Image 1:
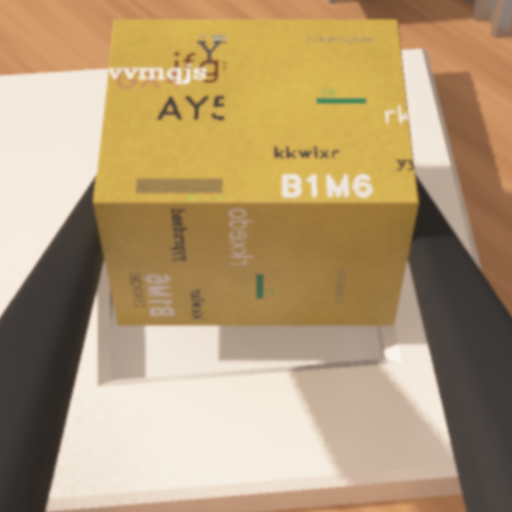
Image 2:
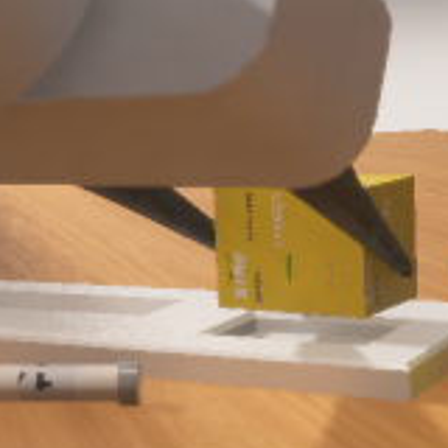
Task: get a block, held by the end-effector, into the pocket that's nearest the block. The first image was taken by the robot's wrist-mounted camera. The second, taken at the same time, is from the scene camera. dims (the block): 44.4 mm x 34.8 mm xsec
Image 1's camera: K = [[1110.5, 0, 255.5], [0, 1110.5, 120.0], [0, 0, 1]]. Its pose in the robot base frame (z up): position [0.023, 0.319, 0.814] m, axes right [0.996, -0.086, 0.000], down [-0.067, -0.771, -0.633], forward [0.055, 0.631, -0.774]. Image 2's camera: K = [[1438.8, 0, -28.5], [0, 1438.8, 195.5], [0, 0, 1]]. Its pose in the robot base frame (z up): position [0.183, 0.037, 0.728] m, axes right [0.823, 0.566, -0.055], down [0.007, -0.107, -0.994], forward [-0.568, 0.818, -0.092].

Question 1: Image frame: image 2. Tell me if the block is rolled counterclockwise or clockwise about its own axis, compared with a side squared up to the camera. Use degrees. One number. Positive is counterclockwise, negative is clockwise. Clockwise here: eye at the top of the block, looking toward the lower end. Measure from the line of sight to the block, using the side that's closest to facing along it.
-26

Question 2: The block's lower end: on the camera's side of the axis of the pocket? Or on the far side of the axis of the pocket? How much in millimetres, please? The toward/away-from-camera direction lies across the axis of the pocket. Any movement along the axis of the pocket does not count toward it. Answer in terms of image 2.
far side, 1.3 mm

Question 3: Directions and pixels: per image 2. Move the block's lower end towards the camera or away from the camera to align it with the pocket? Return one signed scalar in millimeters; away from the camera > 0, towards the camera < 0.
-1.3

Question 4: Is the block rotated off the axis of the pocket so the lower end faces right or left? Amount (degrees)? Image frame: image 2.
0°

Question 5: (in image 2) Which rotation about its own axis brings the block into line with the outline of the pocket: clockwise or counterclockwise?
counterclockwise
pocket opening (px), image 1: (240, 269)
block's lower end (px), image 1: (256, 235)
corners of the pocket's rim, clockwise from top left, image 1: (108, 194), (355, 177), (387, 352), (109, 374)
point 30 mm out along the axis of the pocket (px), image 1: (238, 165)
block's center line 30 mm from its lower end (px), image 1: (256, 125)
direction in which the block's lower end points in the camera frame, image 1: [0.00, 0.63, 0.77]
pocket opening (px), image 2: (305, 326)
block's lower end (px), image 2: (317, 303)
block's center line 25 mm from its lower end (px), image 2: (314, 215)
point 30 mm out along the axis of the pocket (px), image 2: (301, 221)
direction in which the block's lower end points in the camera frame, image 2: [0.06, 0.99, 0.09]
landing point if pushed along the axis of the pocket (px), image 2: (318, 325)
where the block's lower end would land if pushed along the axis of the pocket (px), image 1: (256, 256)
